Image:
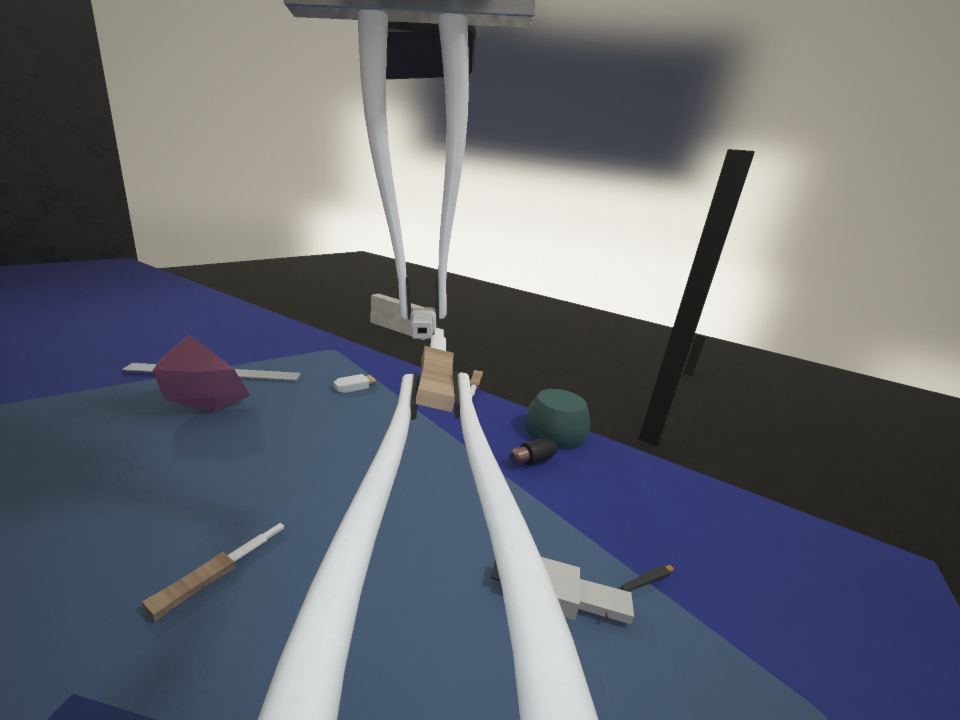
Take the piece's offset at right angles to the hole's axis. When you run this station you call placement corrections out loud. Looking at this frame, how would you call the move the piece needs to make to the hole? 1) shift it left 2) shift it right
1
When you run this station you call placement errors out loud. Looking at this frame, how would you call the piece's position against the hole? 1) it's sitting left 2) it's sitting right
2
